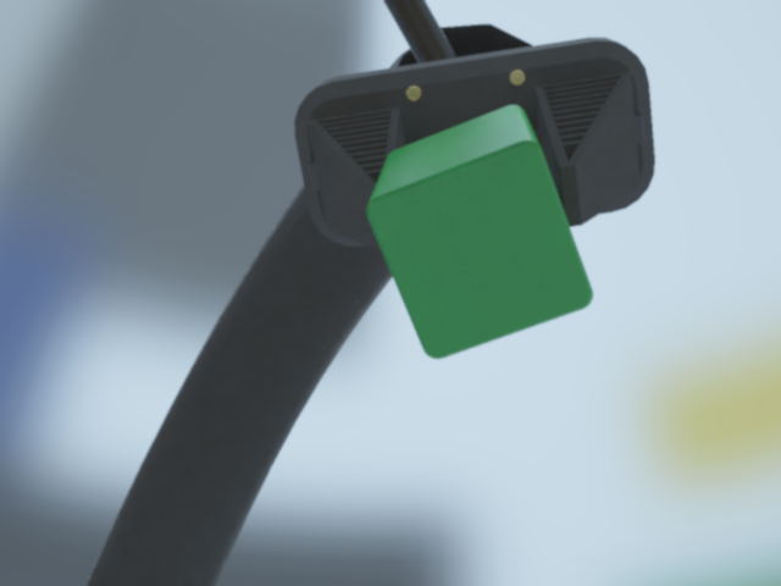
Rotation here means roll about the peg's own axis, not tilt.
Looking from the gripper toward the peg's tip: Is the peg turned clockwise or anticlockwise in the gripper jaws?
Clockwise
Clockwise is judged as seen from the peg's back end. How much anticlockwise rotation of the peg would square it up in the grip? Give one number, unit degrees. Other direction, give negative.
13.1
